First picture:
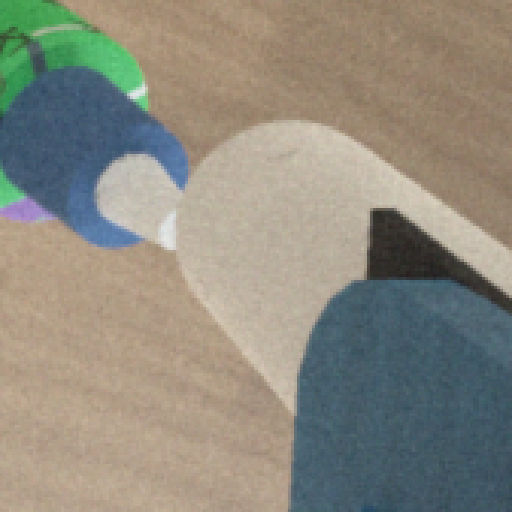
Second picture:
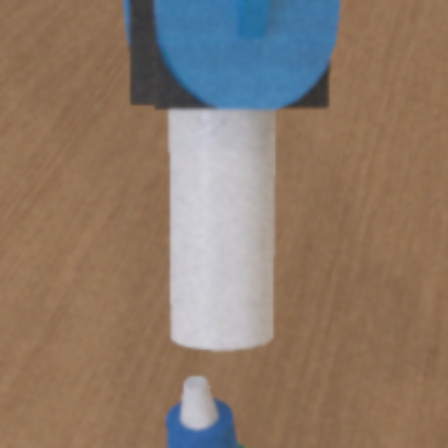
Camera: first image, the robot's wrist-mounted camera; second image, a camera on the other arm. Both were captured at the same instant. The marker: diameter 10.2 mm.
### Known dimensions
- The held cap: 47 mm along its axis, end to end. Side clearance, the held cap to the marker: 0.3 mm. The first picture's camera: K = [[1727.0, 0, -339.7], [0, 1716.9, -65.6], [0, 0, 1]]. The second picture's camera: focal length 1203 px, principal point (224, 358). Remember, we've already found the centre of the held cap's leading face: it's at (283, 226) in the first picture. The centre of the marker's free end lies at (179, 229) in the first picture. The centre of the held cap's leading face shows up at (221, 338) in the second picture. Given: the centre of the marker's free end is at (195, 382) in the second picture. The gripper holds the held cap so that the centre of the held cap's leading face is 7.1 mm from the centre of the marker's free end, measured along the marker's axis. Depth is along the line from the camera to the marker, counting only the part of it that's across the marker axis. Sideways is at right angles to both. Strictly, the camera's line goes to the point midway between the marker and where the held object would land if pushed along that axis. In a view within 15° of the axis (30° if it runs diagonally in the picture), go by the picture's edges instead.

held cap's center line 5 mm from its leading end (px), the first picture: (314, 255)
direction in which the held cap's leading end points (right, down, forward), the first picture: [0.00, -0.17, 0.99]
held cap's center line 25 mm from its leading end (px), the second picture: (222, 144)
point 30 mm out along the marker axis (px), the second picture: (173, 179)
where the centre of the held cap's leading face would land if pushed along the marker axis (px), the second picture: (226, 383)
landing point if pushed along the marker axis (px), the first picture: (211, 173)
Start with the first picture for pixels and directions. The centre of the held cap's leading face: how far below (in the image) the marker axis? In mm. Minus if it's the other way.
-4.0
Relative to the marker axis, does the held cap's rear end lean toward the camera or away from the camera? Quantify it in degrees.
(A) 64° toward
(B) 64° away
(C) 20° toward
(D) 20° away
C
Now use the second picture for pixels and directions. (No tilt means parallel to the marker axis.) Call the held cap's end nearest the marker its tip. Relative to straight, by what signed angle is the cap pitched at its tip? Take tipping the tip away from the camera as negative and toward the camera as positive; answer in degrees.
+20°
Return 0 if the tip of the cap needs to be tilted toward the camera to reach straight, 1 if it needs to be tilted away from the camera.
1
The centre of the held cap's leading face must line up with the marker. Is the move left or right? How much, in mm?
left, 4.0 mm
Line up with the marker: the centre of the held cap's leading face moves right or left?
left
